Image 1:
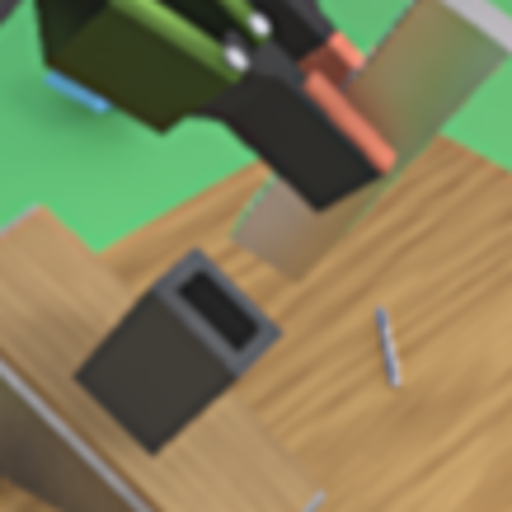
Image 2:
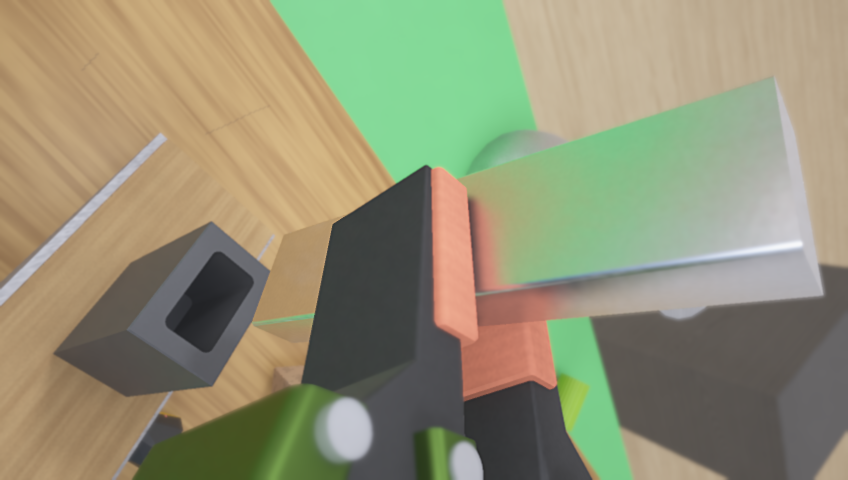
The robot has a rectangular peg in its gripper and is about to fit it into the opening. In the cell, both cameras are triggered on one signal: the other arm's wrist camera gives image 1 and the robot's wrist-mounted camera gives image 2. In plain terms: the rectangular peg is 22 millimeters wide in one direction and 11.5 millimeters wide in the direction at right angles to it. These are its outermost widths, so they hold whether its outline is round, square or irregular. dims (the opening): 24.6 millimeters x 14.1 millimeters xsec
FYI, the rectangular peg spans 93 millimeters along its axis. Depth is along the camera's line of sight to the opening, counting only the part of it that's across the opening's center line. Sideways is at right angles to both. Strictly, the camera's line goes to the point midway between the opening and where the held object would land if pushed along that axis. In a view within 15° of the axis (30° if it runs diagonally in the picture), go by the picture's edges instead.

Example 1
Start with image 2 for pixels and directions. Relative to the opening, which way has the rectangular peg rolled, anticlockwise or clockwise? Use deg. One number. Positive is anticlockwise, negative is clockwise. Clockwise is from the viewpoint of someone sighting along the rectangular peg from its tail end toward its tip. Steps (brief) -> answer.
Across its tip, its midline runs from [273, 335] to [304, 244]
Matched to the opening, that would run from [264, 329] to [312, 250]
So it's rolled about 13° anticlockwise
=> 13

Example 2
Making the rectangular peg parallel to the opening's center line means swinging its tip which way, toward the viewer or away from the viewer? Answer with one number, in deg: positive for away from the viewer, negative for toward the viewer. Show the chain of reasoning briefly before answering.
If it were straight, the rectangular peg would be seen about 37° from end-on
It's seen about 35° from end-on
Its tail end leans 37 - 35 = 2° toward the viewer, so its tip points away from the viewer
=> -2

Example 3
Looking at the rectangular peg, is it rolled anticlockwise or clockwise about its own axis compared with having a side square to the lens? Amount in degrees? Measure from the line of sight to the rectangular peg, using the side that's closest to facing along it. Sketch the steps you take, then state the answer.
Across its tip, its midline runs from [273, 335] to [304, 244]
Square to the camera, that would run from [299, 336] to [280, 238]
So it's rolled about 34° clockwise
=> Clockwise, 34 degrees
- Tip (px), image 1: [271, 248]
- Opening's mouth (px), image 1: [219, 309]
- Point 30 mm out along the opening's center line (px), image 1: [274, 254]
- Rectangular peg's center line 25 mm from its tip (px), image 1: [318, 192]
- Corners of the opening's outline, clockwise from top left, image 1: [173, 290], [201, 266], [263, 329], [237, 354]
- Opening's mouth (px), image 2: [212, 300]
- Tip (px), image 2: [289, 287]
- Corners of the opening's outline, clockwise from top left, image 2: [217, 247], [256, 280], [208, 356], [161, 323]
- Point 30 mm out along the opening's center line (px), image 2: [280, 278]
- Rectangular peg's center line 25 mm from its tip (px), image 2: [366, 271]
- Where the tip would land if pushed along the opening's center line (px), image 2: [215, 309]
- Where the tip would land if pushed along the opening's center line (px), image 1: [211, 309]

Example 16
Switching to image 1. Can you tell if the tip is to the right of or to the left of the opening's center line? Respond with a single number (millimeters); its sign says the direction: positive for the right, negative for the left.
-1.7

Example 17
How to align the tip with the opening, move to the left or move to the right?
Right
